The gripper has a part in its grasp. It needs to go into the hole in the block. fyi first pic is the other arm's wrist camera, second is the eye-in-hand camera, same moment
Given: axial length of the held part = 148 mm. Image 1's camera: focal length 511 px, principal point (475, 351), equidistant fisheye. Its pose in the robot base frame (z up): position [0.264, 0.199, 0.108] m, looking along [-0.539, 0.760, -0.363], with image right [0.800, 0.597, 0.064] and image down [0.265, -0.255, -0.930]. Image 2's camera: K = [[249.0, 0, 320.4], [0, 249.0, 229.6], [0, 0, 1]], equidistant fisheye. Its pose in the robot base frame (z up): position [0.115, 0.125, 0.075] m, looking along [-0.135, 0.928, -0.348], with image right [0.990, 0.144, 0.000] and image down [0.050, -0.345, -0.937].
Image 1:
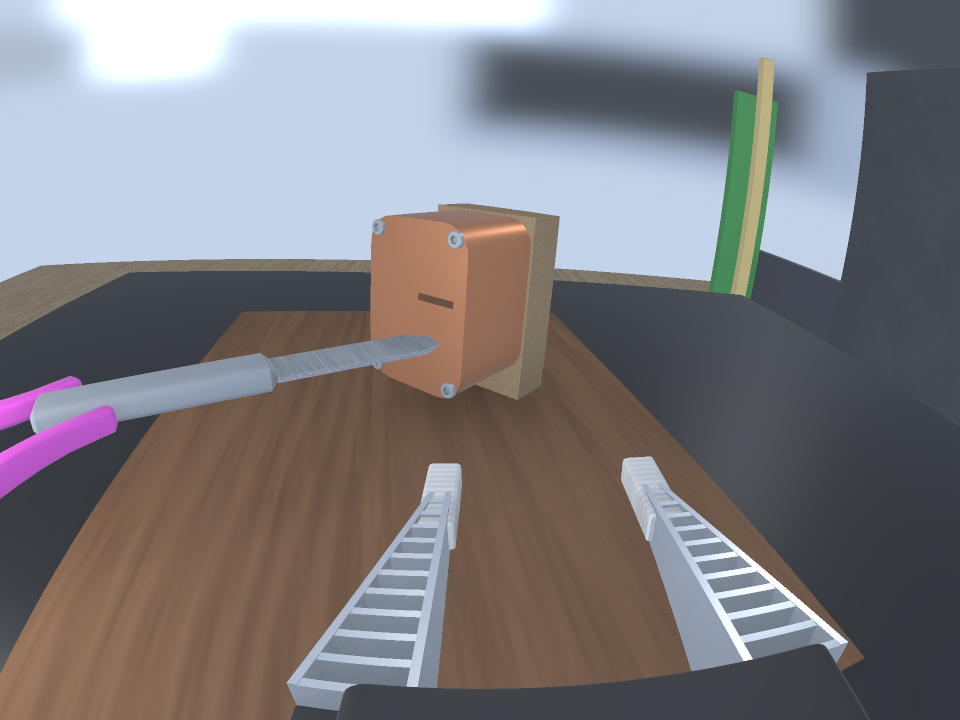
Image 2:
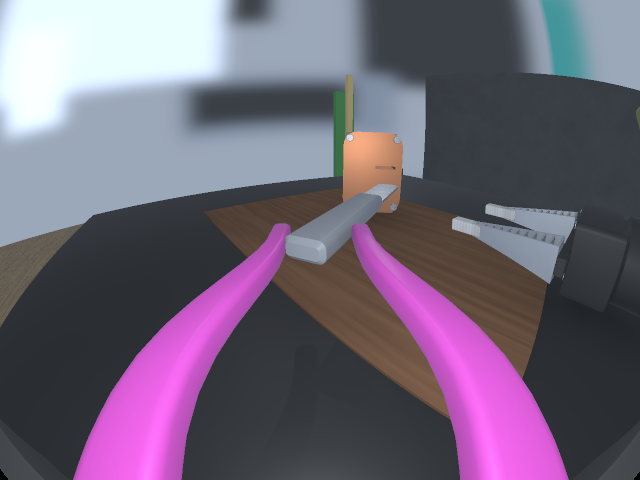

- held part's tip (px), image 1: (434, 341)
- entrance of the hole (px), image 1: (435, 300)
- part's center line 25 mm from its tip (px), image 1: (375, 351)
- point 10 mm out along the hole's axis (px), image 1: (417, 305)
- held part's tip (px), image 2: (389, 185)
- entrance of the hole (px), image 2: (385, 167)
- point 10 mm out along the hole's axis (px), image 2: (386, 169)
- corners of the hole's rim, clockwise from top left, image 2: (375, 165), (395, 166), (395, 170), (375, 169)
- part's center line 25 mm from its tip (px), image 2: (383, 189)
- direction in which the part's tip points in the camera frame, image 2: [0.45, -0.32, 0.83]
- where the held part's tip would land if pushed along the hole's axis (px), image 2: (389, 184)
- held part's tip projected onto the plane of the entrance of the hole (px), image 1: (441, 338)
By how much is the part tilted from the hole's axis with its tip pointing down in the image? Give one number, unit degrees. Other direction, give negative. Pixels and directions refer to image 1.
8
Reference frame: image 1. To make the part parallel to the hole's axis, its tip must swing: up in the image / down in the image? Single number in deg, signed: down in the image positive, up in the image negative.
-8
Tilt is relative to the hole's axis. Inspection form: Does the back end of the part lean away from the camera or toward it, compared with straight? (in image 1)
The back end leans 17° away from the camera.
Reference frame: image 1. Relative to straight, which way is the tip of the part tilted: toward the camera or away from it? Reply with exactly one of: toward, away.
toward
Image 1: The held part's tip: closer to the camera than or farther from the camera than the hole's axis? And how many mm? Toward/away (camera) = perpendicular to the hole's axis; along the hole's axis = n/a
2.8 mm farther
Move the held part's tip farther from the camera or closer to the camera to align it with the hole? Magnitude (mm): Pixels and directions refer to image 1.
2.8 mm closer
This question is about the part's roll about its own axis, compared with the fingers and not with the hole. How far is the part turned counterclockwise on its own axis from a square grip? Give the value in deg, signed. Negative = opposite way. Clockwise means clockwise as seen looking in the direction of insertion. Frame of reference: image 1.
0
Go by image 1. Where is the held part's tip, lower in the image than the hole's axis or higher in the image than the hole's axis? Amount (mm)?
14.8 mm lower
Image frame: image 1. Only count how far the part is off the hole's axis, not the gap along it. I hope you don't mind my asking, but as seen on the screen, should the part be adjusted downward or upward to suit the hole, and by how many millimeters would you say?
Upward, 14.8 mm
